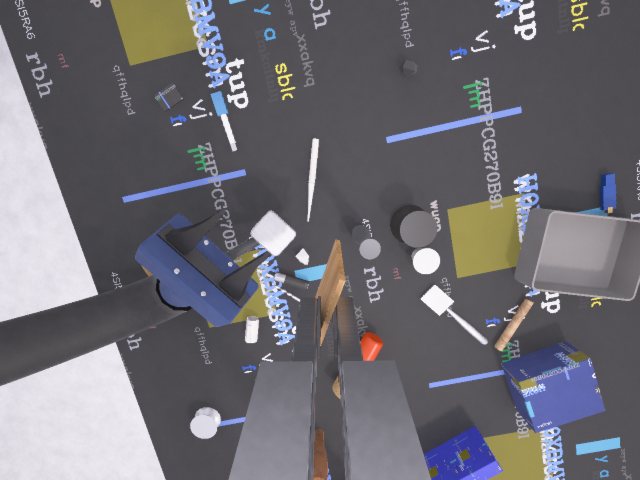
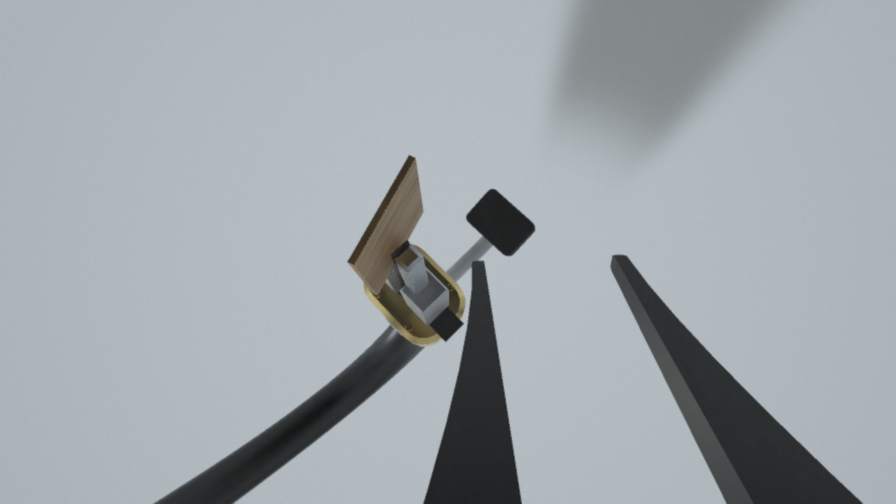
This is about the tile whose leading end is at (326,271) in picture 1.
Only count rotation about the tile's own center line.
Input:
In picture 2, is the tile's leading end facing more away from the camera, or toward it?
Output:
Toward

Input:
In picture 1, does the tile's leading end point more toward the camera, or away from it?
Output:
Away

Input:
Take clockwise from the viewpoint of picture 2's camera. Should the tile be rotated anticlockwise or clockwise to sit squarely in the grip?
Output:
Clockwise
